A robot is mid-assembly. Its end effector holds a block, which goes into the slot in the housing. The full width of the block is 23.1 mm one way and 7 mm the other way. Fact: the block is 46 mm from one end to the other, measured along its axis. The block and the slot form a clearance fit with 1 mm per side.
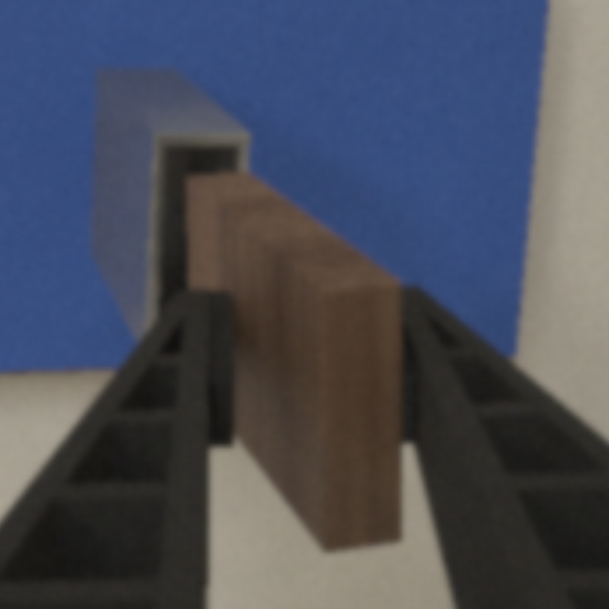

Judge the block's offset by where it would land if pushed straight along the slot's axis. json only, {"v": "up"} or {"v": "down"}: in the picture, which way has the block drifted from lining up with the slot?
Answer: {"v": "up"}
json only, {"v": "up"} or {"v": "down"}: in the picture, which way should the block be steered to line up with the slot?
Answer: {"v": "down"}
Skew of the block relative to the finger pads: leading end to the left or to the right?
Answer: Left
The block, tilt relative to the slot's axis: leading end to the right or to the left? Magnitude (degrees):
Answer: 2° left
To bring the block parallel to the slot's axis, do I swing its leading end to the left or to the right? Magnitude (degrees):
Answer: 2° right
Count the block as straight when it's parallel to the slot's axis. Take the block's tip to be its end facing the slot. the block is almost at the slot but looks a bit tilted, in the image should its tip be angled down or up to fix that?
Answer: its tip should be angled up.
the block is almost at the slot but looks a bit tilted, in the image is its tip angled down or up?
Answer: its tip is angled down.
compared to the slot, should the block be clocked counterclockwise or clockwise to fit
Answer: clockwise
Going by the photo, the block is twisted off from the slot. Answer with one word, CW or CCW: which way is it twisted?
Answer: CCW
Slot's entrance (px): [197, 246]
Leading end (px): [219, 276]
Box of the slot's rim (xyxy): [156, 144, 239, 347]
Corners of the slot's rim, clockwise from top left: [165, 144], [239, 144], [228, 345], [156, 347]
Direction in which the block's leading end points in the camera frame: [-0.27, -0.17, 0.95]
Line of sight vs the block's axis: 21°
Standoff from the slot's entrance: 16 mm
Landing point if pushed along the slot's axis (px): [190, 237]
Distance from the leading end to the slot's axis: 2 mm
